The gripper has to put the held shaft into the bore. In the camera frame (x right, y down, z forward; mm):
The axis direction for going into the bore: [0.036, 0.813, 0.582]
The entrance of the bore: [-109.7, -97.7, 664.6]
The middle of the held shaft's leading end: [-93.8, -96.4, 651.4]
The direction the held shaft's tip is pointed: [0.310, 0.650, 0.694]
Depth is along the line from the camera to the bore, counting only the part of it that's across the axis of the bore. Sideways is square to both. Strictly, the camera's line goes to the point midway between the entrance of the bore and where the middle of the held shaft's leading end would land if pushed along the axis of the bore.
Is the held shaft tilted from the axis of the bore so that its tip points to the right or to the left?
right
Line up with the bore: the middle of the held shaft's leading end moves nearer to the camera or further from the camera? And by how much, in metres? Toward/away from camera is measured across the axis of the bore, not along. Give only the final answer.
0.014 m further
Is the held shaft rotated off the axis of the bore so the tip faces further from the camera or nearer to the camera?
further
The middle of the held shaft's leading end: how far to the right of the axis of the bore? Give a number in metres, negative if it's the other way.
0.014
